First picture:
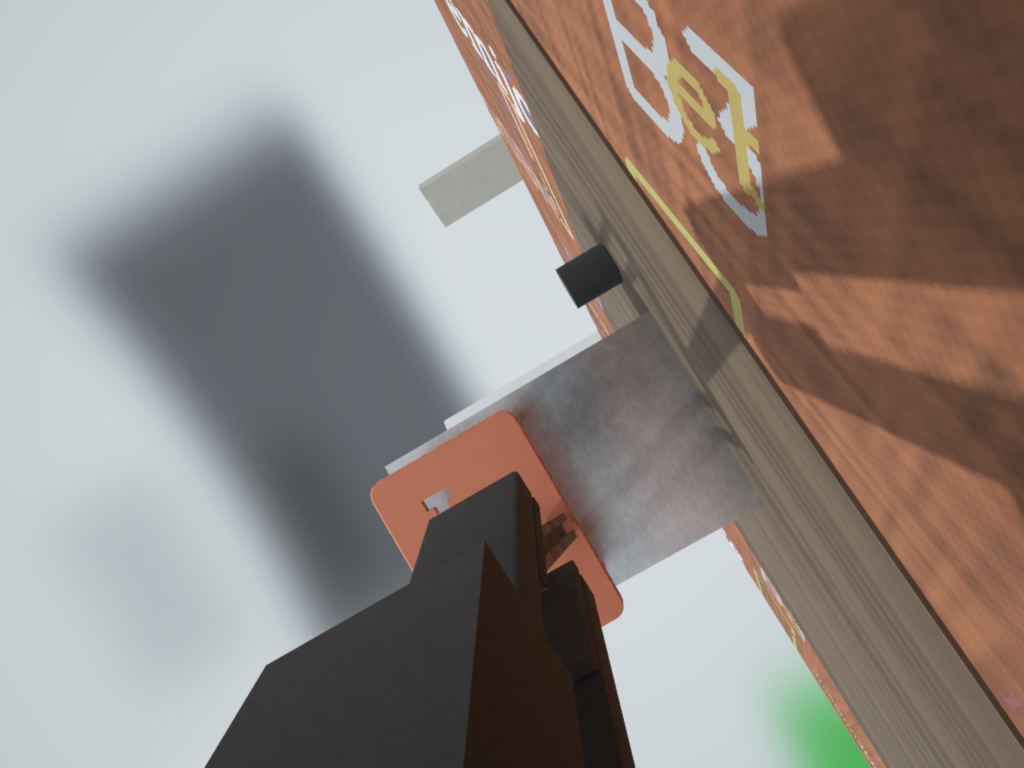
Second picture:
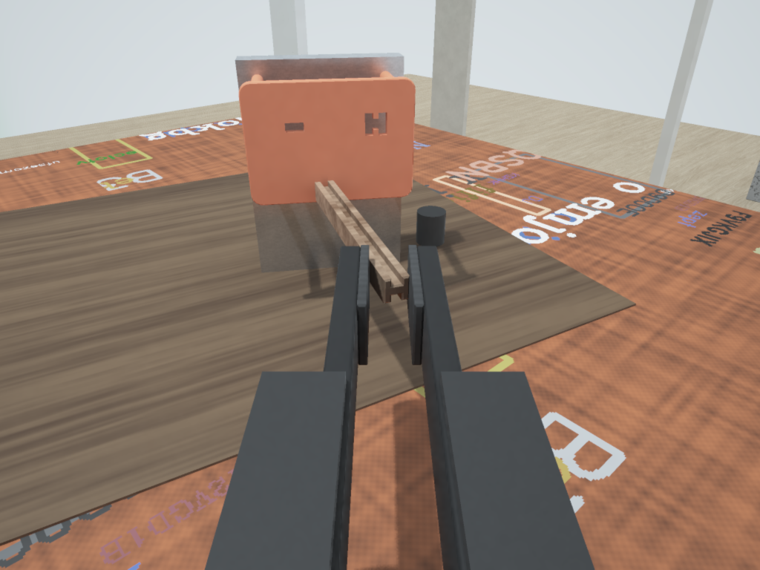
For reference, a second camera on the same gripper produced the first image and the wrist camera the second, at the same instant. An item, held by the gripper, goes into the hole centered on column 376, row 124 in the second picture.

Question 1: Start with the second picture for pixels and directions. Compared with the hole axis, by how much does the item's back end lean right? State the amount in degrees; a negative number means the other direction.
9

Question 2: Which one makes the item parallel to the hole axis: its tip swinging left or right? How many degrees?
Right, 9 deg

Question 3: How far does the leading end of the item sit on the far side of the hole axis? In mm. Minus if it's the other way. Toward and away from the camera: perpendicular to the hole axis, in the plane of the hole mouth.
17
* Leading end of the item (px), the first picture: (558, 530)
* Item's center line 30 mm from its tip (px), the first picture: (545, 541)
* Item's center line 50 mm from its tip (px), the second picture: (360, 239)
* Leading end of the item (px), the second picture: (324, 189)
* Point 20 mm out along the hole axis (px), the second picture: (384, 137)
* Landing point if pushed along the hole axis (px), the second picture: (324, 189)
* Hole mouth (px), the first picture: (442, 507)
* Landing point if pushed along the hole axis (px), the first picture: (558, 530)
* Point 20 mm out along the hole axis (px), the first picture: (427, 523)

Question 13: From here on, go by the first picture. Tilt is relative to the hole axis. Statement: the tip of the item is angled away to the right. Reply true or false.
true

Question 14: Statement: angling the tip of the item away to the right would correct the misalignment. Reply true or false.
false
